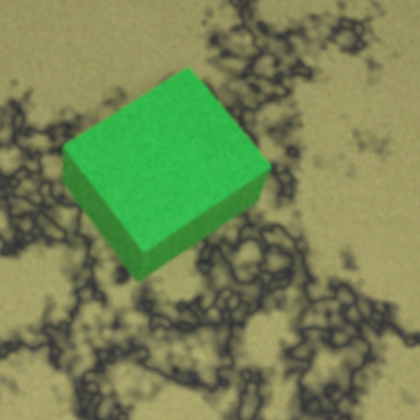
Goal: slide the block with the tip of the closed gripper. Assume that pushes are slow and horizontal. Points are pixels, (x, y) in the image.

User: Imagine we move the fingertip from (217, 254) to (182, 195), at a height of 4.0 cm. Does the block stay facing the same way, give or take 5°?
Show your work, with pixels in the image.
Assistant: In the image, it goes mostly up.
The center of mass is at (163, 174). Projected to the push's height, it's at (166, 160).
The push's line passes through the center of mass.
Pushing up, through the center of mass, slides it with almost no turn.
Answer: Yes.
